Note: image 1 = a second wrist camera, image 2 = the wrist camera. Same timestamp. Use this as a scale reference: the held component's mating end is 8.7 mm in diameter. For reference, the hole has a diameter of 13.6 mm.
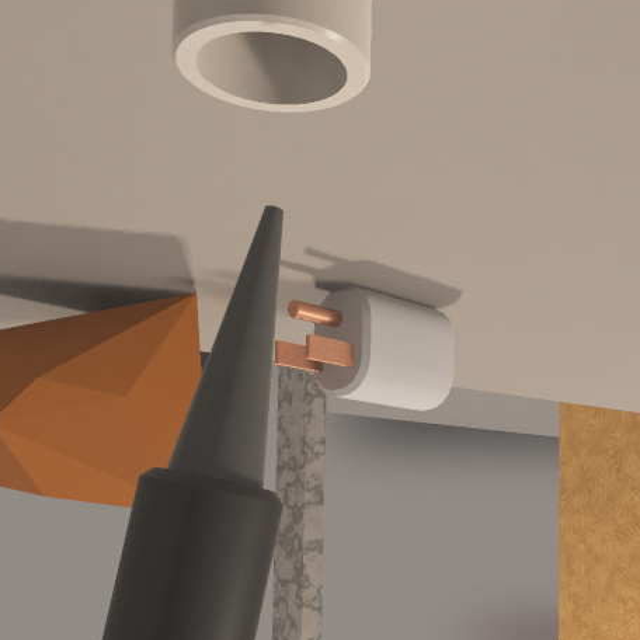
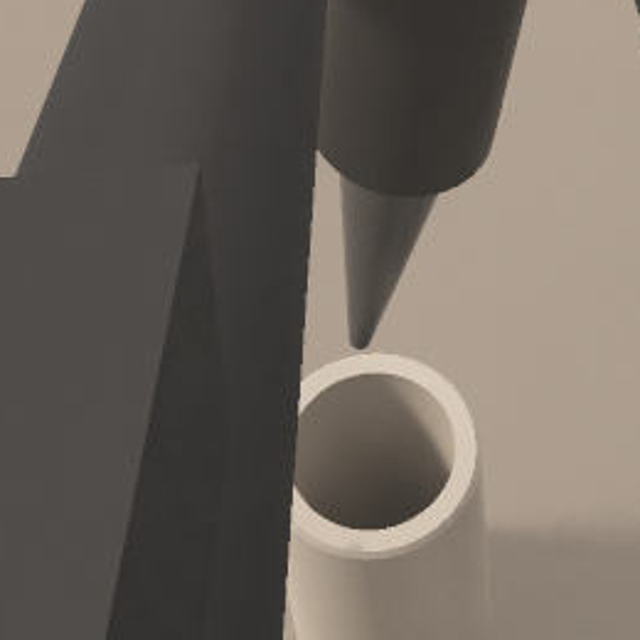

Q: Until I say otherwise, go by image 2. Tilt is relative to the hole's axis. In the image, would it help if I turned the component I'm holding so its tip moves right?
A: Yes

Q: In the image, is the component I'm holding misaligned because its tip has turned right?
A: No

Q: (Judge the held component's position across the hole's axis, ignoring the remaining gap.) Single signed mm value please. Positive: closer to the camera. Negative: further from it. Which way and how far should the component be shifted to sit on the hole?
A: 2

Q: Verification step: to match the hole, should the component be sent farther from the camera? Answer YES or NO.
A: NO

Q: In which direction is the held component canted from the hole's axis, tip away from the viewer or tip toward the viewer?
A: away

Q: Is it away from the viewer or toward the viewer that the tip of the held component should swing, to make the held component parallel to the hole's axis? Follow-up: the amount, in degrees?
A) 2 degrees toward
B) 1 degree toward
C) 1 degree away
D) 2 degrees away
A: A
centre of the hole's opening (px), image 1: (272, 71)
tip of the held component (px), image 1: (274, 209)
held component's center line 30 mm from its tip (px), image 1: (204, 528)
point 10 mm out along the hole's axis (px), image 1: (269, 178)
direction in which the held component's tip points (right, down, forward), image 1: [0.19, -0.98, 0.09]
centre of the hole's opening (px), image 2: (371, 448)
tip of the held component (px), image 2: (359, 339)
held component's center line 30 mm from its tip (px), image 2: (407, 85)
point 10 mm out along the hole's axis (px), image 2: (362, 377)
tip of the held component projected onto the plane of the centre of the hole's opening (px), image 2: (370, 426)
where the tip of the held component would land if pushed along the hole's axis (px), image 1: (277, 81)

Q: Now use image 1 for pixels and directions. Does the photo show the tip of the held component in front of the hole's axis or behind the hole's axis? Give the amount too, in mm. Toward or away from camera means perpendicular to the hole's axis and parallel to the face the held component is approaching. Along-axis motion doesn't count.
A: behind, 2 mm

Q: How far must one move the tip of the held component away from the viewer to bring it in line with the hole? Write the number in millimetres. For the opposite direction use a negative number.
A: -2
